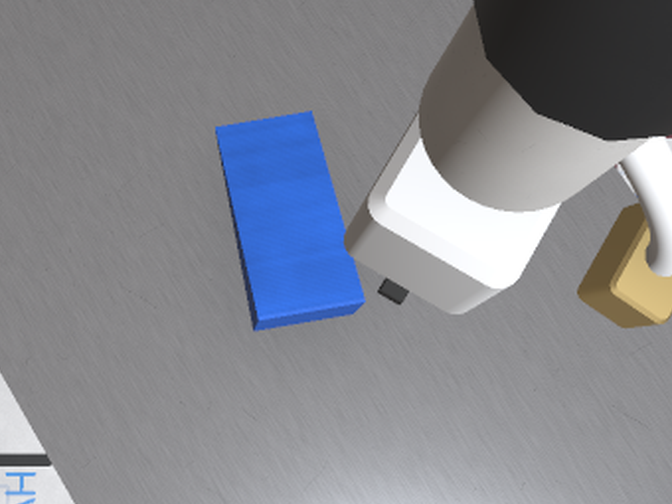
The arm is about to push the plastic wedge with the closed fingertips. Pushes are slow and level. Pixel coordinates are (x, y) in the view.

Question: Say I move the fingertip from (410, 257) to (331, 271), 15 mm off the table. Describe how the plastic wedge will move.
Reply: It slides, and turns clockwise by about 15° (seen from above).
